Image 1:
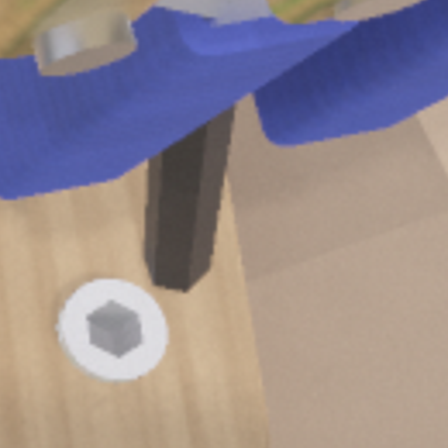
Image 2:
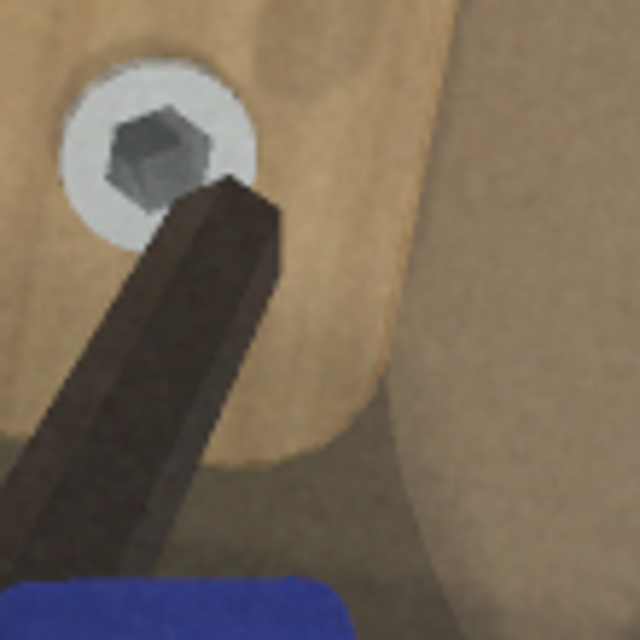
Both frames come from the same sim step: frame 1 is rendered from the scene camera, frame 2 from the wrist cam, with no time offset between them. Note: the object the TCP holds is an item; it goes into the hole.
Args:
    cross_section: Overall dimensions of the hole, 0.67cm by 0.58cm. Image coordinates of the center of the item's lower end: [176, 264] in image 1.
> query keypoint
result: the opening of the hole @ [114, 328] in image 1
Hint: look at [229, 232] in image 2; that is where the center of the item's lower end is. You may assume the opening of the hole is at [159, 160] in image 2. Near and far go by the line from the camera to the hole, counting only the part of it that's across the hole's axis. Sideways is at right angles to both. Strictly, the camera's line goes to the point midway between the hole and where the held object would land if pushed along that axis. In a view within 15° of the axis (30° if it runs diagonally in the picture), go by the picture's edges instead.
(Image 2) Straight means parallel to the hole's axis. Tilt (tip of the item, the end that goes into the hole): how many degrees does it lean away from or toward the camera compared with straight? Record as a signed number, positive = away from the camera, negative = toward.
13°

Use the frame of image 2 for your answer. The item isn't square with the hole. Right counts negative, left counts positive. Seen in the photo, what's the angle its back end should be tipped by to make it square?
-17°

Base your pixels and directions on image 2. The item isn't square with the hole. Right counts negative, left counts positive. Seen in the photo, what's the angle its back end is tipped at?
17°

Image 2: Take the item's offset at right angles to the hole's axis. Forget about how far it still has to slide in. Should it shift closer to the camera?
No

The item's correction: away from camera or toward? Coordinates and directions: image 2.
Away from the camera.

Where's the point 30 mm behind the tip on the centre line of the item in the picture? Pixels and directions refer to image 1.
[186, 159]

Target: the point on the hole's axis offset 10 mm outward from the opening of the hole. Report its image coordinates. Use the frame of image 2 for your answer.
[190, 230]

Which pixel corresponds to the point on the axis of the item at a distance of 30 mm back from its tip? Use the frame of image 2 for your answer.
[107, 469]

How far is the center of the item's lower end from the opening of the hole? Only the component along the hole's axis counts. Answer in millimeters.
15.1 mm

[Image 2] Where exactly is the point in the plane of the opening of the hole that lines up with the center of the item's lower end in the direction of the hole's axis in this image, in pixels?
[178, 125]

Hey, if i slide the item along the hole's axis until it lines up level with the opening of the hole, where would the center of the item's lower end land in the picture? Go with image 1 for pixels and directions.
[118, 309]

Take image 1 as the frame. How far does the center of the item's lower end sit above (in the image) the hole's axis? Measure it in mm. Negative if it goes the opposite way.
2.2
